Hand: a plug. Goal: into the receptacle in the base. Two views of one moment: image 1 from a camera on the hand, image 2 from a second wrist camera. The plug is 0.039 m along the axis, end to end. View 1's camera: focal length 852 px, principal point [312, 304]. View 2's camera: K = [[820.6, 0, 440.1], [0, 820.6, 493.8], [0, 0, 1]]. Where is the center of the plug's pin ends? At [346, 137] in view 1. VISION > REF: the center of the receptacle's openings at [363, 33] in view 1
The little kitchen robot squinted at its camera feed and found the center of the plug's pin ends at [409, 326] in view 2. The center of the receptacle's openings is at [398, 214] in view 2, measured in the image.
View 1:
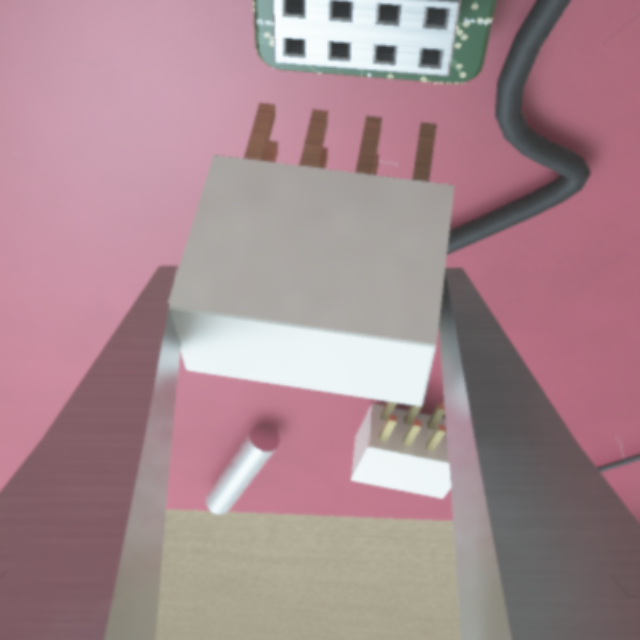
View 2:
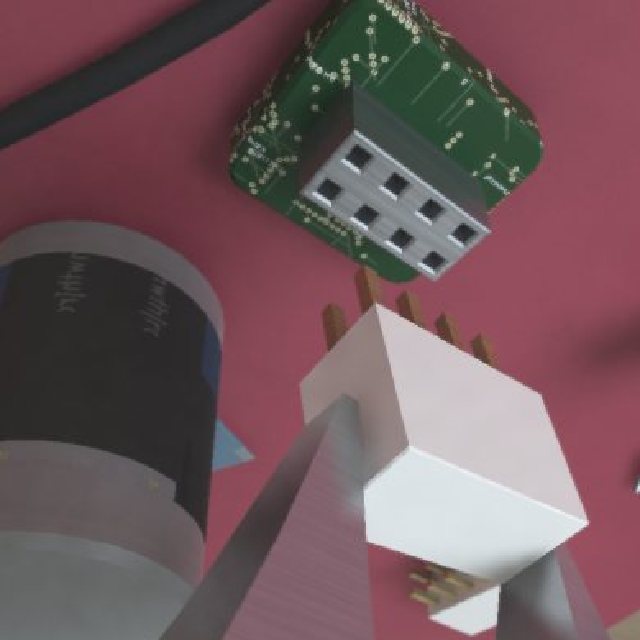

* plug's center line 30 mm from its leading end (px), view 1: [312, 303]
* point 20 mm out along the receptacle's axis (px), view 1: [352, 108]
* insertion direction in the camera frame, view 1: [0.12, -0.78, 0.61]
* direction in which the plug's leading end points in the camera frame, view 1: [0.17, -0.84, 0.51]
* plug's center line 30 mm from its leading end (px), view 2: [448, 474]
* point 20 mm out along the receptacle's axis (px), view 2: [405, 294]
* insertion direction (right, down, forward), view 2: [-0.08, -0.83, 0.55]
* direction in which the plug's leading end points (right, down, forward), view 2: [-0.20, -0.79, 0.58]
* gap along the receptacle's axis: 27 mm
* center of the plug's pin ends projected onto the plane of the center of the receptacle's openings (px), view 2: [399, 215]
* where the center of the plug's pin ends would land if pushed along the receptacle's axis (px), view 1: [361, 33]
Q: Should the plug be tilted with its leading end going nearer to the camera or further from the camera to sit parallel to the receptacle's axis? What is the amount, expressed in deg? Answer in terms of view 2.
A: nearer, 2.6°
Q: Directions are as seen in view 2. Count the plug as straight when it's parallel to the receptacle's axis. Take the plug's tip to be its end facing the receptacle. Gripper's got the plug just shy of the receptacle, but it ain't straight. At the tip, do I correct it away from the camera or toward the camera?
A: Toward
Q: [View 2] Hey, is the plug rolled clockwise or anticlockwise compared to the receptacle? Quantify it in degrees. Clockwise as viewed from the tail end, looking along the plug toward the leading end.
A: 0.0°
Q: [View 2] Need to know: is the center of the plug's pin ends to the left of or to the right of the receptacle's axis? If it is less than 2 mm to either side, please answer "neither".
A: neither
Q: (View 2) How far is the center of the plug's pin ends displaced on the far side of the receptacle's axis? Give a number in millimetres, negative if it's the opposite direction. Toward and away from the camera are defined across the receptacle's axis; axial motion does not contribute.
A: 0
